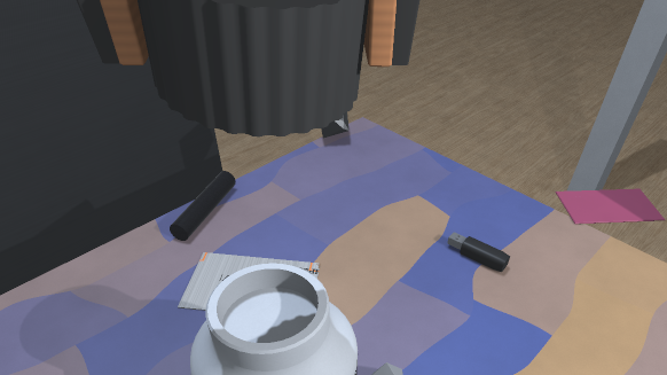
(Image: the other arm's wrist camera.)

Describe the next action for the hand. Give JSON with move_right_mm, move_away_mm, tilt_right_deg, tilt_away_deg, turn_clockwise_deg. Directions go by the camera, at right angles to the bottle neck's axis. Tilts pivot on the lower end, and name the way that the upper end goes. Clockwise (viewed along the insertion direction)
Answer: {"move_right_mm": -7.3, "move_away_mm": -3.5, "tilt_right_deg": -4, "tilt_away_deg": 4, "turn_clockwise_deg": 0}
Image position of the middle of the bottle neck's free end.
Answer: (268, 303)
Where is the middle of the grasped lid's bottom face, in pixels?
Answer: (259, 80)
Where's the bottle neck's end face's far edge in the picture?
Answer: (263, 263)
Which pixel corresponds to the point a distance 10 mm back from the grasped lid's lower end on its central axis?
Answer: (258, 44)
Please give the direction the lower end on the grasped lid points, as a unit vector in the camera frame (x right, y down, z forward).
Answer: [-0.12, 0.62, 0.77]
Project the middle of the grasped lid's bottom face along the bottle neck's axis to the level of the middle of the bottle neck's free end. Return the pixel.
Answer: (284, 295)
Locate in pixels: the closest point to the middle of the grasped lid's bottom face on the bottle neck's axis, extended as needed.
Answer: (234, 87)
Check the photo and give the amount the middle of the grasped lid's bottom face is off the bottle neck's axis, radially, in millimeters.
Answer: 8.1 mm
